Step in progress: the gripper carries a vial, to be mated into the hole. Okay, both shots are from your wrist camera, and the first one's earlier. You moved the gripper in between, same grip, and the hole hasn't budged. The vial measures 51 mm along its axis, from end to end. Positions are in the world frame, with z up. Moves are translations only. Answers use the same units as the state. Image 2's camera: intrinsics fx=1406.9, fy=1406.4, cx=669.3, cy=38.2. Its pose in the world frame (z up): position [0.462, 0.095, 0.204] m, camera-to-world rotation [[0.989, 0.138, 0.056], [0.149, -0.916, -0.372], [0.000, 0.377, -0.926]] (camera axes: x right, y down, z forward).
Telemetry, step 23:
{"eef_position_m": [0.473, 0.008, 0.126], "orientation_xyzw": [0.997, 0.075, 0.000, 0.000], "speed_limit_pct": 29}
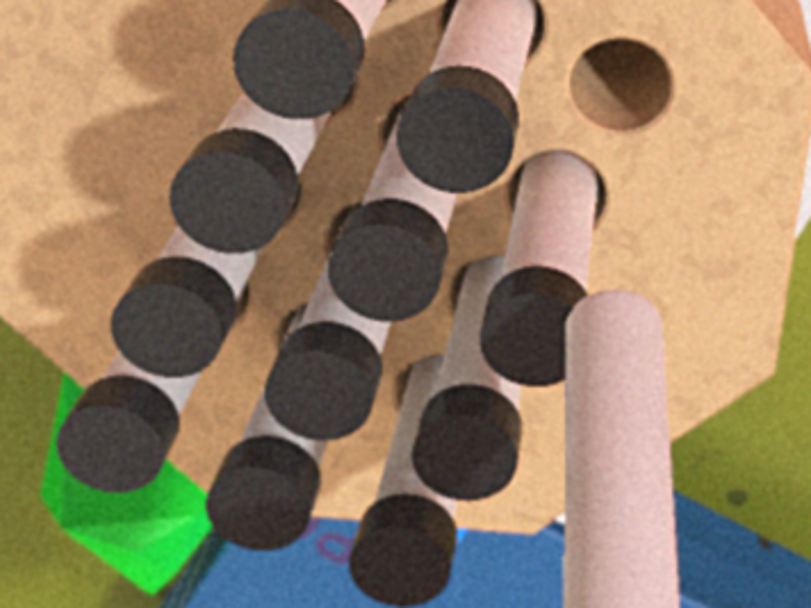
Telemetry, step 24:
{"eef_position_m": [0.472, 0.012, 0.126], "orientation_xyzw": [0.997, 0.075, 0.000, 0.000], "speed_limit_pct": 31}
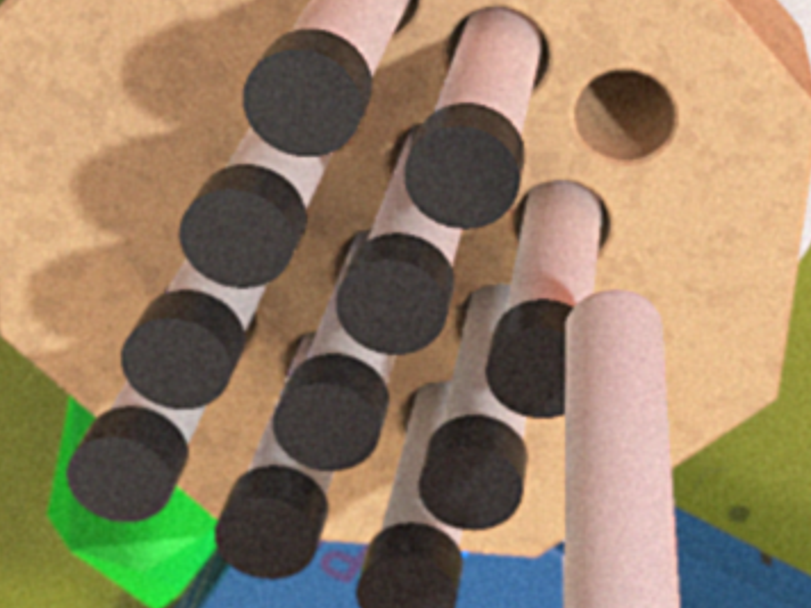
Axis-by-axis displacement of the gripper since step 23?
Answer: [-0.001, 0.004, 0.000]
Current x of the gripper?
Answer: 0.472
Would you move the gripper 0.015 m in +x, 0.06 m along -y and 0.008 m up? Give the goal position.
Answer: [0.487, -0.048, 0.134]
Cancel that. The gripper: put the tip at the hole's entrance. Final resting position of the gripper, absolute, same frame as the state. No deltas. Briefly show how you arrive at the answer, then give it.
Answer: Now at [0.472, 0.012, 0.126]
Move by [-0.001, 0.005, -0.032]
x: 0.472 - 0.001 = 0.471
y: 0.012 + 0.005 = 0.017
z: 0.126 - 0.032 = 0.094
So: [0.471, 0.017, 0.094]
